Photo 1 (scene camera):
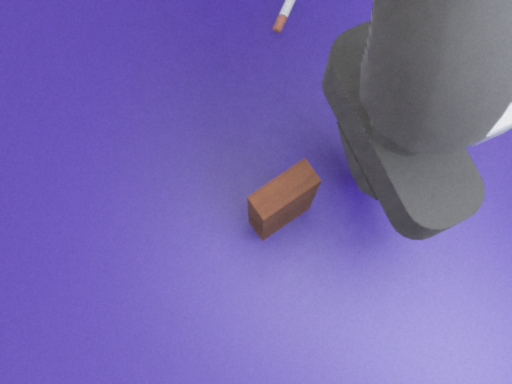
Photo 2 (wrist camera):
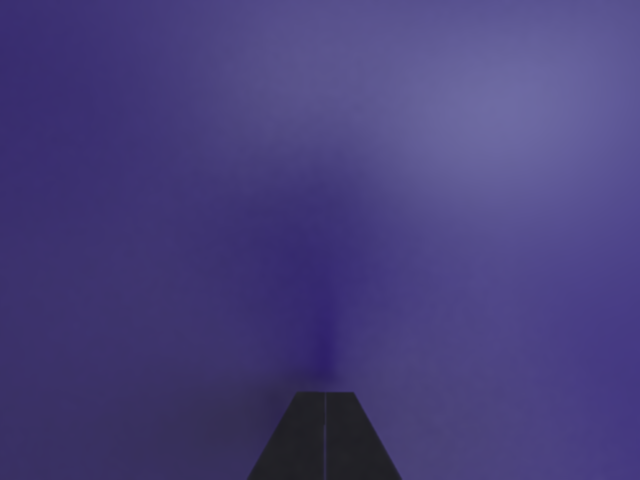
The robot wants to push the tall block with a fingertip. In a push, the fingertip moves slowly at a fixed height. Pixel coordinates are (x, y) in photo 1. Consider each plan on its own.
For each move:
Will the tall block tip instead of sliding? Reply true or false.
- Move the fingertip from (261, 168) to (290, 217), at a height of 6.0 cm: true
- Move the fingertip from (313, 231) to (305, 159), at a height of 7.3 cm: true
